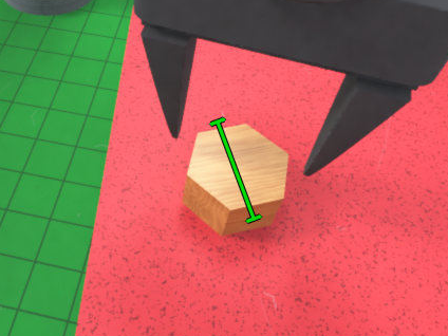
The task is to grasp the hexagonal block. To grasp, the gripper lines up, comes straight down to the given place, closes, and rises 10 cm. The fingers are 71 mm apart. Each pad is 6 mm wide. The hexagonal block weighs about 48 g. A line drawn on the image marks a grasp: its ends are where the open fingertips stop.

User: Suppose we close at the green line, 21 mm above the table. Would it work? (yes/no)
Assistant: yes
